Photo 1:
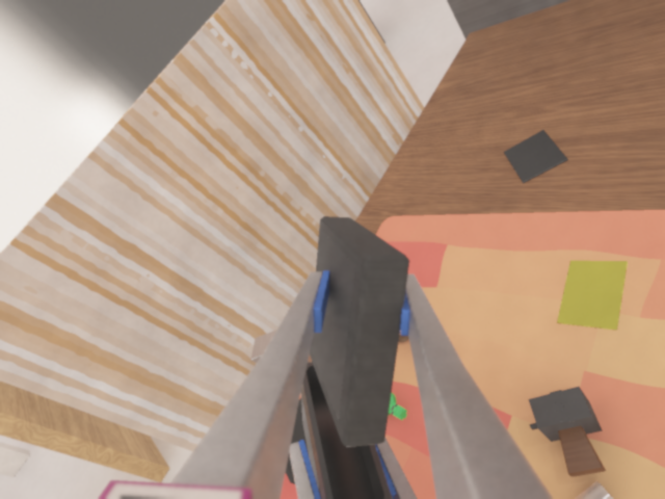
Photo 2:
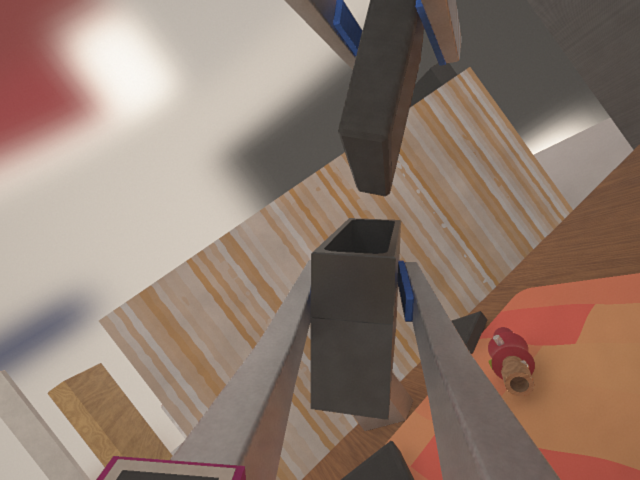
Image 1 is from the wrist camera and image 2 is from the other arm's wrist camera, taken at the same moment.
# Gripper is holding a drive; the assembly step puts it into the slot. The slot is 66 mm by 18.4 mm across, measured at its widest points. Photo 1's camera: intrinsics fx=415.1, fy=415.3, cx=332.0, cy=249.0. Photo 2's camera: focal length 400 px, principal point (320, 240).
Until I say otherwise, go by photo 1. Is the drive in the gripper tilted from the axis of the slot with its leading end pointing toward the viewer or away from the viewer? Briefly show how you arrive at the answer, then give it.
If it were straight, the drive would be seen about 36° from end-on
It's seen about 57° from end-on
Its rear end leans 57 - 36 = 21° away from the viewer, so its leading end points toward the viewer
Answer: toward
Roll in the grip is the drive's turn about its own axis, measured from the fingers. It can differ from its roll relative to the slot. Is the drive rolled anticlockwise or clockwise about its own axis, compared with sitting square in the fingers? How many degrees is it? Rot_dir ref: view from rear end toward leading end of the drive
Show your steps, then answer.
Across its leading end, its midline runs from (325, 392) to (354, 391)
Square in the fingers, that would run from (325, 390) to (355, 393)
So it's rolled about 18° anticlockwise
Answer: anticlockwise, 18°
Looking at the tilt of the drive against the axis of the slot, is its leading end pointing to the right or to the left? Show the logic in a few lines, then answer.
Leading end at (340, 391)
50 mm back along its center line: (353, 267)
If it were straight, that would be at (342, 293)
The difference has a component of 10.8 px to the right
At about 2.97 px/mm, that's 10.8 / 2.97 = 3.6 mm
Its rear end leans asin(3.6 / 50) = 4° that way, so its leading end points to the left
Answer: left
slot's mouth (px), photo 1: (340, 425)
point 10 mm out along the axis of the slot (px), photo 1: (340, 411)
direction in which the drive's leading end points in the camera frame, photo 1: [-0.09, 0.97, 0.24]
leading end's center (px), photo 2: (368, 172)
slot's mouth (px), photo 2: (366, 232)
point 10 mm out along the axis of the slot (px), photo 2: (366, 204)
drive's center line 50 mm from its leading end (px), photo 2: (399, 40)
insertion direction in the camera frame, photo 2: [-0.01, 0.98, 0.19]
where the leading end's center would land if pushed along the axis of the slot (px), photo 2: (366, 232)
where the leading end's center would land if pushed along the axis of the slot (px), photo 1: (339, 423)
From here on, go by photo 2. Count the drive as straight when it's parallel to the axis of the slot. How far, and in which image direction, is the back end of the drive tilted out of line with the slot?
11° to the right
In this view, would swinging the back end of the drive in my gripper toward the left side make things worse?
No
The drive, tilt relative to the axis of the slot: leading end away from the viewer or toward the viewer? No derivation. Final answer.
toward
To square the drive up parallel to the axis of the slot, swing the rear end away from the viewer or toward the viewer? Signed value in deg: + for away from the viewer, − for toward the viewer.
-19
